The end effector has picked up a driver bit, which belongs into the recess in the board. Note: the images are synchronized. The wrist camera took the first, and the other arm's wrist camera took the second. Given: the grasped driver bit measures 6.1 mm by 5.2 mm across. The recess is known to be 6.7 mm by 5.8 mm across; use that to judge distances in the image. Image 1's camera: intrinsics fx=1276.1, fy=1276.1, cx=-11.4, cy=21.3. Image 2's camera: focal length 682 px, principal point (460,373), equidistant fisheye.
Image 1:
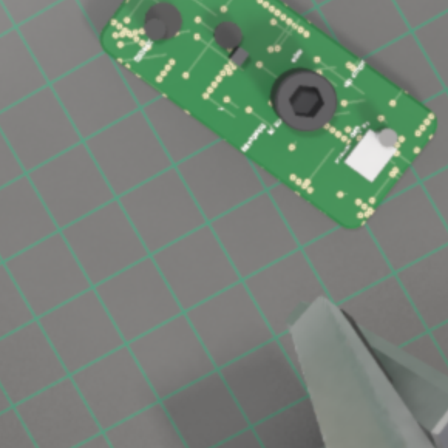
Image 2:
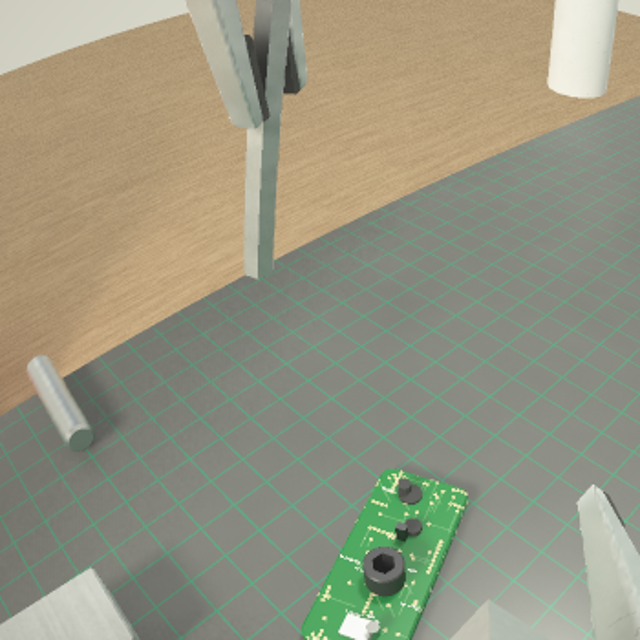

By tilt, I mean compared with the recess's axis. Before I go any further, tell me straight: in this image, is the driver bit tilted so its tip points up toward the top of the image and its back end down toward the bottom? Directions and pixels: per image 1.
No

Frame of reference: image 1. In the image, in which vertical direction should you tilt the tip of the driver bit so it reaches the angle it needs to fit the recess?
Up

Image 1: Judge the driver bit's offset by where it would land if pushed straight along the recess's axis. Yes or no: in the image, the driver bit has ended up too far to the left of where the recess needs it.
Yes

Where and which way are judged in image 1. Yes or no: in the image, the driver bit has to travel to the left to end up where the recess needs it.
No

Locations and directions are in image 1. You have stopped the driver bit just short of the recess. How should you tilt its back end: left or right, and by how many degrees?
Left, 2°

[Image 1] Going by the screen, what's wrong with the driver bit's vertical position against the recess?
It's low

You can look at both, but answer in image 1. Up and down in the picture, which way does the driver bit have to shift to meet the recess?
Up
